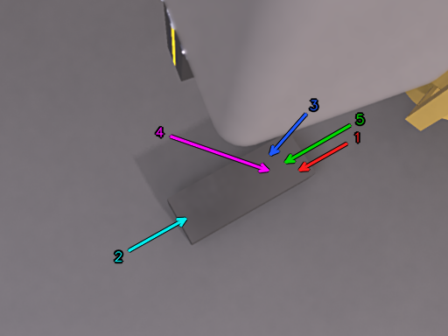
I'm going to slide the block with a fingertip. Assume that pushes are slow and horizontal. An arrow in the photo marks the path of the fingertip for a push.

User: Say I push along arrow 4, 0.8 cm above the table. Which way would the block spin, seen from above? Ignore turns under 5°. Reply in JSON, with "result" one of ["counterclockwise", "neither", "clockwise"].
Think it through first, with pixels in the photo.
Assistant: The push goes from (171, 136) to (267, 170).
In the photo, it goes mostly right.
The center of mass is at (240, 188).
The push's line passes above the center of mass.
Pushing right, above the center of mass, turns it clockwise.
Answer: {"result": "clockwise"}
